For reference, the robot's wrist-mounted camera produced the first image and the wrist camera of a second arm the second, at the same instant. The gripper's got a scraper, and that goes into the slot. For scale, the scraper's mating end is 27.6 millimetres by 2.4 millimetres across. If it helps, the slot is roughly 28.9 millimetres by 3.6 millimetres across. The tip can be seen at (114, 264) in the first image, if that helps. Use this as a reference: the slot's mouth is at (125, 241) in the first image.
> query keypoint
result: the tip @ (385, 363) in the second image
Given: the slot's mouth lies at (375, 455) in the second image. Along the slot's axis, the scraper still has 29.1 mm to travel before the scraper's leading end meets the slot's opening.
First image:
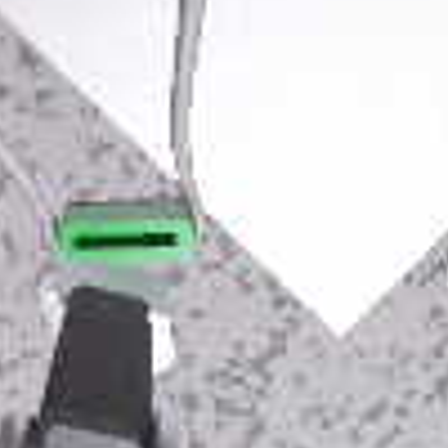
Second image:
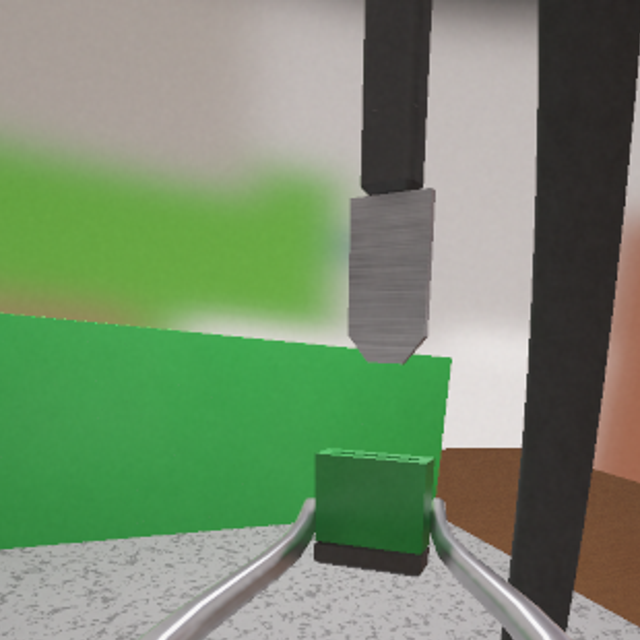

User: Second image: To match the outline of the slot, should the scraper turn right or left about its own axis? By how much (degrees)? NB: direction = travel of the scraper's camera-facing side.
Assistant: right, 16°

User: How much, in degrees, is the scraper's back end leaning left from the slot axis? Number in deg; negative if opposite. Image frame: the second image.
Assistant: 0

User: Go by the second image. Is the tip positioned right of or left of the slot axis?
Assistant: right

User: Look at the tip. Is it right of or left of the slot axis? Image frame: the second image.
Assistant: right

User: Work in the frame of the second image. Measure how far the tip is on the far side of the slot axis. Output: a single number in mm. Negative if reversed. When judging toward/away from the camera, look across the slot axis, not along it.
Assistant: -0.6
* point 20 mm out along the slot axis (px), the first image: (123, 256)
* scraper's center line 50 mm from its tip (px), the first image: (108, 313)
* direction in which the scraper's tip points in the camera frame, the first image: [-0.03, -0.29, 0.96]
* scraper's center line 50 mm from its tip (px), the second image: (391, 184)
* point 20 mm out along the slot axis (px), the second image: (377, 392)
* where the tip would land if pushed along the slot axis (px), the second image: (382, 456)
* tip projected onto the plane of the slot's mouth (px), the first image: (116, 242)
